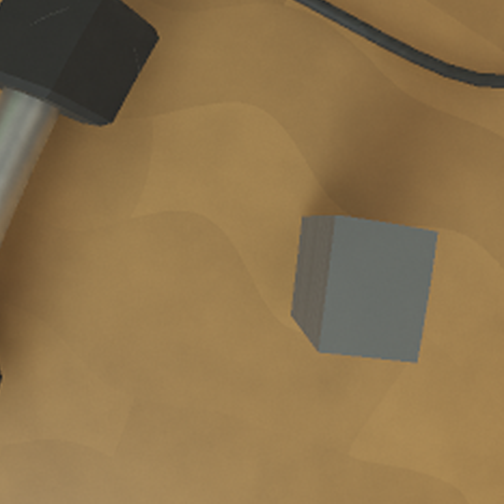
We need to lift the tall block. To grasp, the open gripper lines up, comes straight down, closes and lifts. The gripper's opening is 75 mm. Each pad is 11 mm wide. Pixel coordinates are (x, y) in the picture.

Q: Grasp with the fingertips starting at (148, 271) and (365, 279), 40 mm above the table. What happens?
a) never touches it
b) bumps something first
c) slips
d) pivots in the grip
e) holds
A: b
